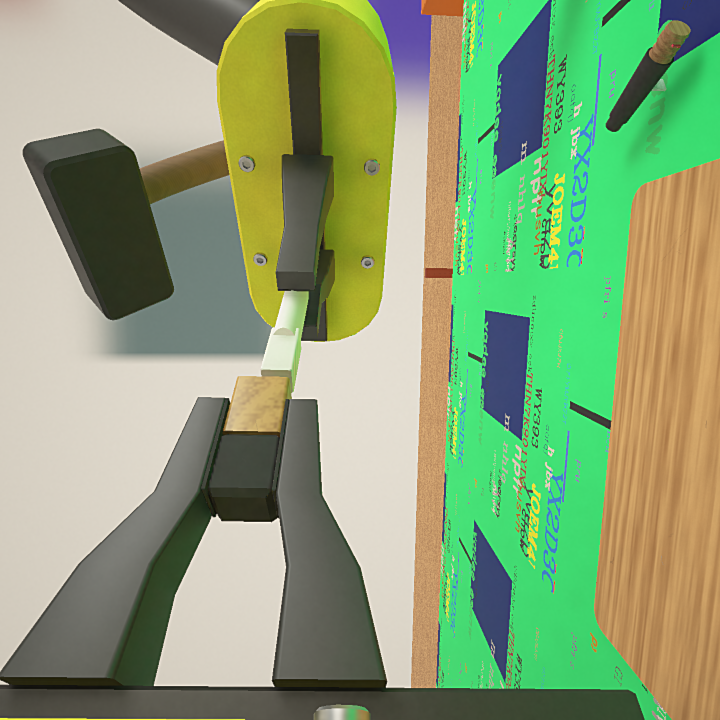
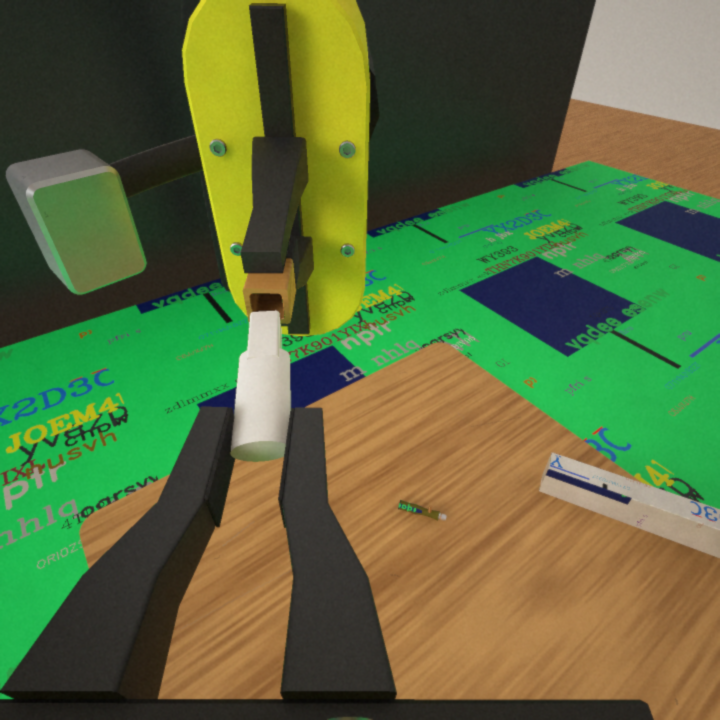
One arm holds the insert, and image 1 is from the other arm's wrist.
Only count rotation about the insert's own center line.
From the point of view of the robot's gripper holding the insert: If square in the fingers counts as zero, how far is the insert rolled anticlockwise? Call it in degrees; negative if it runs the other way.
0
